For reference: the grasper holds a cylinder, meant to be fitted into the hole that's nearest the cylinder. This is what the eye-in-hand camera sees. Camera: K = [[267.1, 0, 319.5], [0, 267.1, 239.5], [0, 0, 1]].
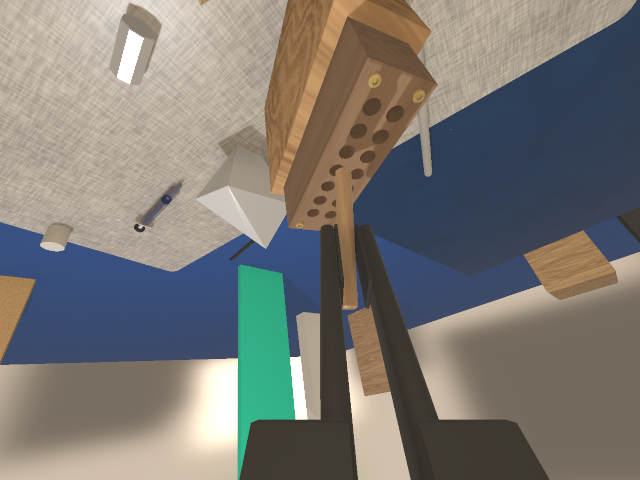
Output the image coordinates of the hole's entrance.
[346, 152]

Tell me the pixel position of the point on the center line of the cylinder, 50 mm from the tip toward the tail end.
[347, 284]

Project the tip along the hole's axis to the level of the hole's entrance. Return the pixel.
[338, 154]

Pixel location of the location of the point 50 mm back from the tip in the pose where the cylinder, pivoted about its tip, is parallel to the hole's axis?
[372, 275]

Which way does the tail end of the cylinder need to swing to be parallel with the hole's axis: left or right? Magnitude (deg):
right, 11.5 degrees

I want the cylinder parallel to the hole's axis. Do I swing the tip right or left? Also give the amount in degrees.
left, 11.5 degrees

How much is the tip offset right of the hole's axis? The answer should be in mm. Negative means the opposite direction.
-3.9

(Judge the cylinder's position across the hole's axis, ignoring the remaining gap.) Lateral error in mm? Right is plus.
-3.9 mm

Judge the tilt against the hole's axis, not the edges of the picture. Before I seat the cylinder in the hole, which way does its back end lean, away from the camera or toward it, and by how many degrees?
Away from the camera, by 7.4 degrees.

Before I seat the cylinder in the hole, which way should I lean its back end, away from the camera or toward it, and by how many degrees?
Toward the camera, by 7.4 degrees.

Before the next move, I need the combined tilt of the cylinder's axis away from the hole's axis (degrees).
13.6 degrees
